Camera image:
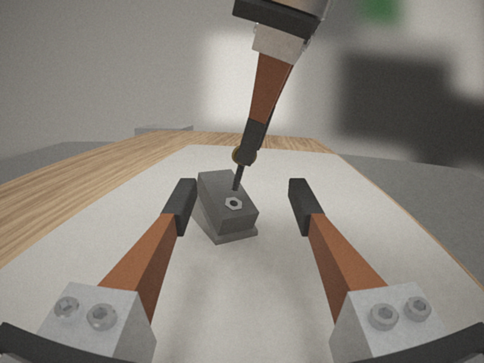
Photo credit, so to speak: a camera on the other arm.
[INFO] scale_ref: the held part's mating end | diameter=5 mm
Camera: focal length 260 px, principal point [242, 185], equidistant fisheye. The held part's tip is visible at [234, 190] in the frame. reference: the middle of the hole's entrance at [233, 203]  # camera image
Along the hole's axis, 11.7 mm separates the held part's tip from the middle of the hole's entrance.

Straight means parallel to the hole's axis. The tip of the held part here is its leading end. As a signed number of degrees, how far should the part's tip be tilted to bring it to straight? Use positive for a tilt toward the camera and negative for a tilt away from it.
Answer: -21°
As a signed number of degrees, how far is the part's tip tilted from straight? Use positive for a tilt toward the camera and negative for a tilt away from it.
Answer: +21°
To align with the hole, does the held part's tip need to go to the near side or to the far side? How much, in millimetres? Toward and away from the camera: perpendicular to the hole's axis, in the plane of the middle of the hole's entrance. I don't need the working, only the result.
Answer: Far side, 1 mm
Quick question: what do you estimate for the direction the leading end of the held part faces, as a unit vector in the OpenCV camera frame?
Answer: [-0.28, 0.91, 0.31]
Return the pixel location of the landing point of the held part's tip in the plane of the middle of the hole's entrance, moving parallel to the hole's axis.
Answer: [230, 203]
